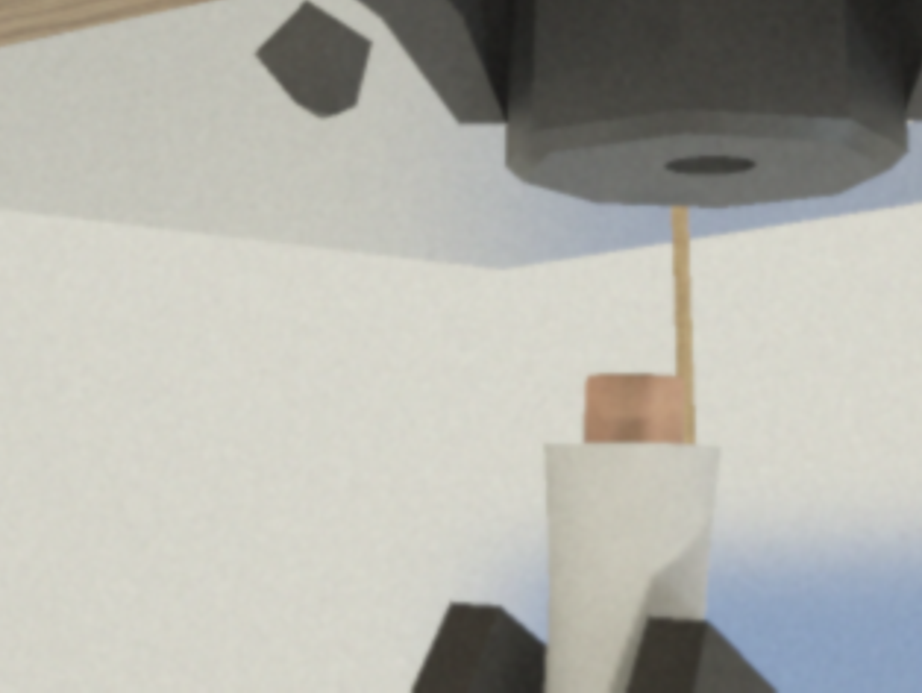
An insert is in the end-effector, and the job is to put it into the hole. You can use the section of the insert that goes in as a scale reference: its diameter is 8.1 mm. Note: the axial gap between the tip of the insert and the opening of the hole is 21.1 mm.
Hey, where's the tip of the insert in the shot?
(635, 376)
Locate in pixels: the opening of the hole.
(710, 165)
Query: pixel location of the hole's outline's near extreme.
(711, 155)
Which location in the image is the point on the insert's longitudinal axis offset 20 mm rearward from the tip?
(625, 649)
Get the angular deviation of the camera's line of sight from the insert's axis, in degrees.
85.9 degrees
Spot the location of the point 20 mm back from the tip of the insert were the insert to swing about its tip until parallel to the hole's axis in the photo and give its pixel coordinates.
(635, 649)
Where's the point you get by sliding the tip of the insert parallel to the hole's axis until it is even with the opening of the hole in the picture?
(635, 122)
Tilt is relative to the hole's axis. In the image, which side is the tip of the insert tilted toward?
Right
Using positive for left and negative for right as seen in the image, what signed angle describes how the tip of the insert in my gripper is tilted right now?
-2.0°
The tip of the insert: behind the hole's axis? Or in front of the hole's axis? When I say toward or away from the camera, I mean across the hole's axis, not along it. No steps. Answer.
in front
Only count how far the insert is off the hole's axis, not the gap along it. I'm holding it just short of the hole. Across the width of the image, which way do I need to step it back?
To the right.
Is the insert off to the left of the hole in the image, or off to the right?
It's off to the left.
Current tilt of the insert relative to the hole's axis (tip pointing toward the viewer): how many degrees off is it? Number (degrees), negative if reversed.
-0.7
